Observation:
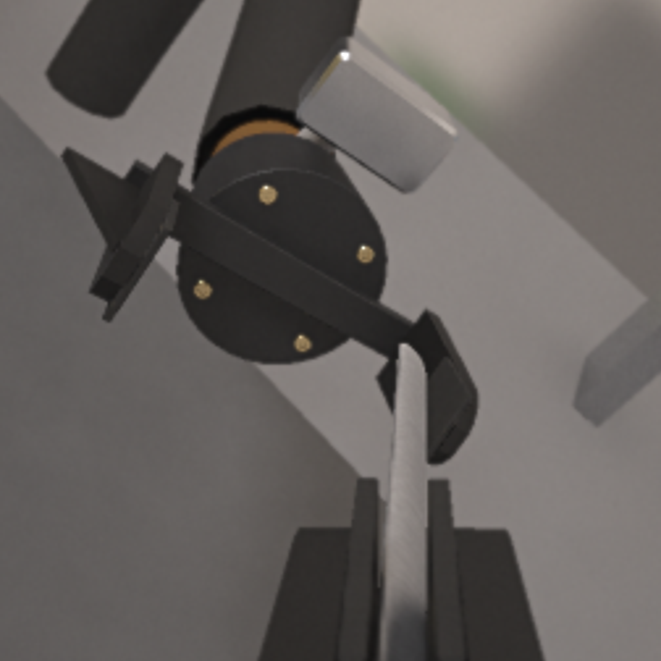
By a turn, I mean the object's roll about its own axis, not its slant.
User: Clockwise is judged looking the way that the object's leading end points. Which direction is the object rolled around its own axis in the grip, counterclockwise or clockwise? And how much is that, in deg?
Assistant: 32 degrees counterclockwise
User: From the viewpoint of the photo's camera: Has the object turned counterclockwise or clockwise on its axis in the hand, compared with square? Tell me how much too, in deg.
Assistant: 32 degrees counterclockwise
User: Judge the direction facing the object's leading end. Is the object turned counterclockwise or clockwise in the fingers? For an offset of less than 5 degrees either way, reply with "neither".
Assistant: Clockwise
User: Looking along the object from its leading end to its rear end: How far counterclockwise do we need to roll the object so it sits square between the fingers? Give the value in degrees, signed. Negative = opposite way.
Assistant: 32
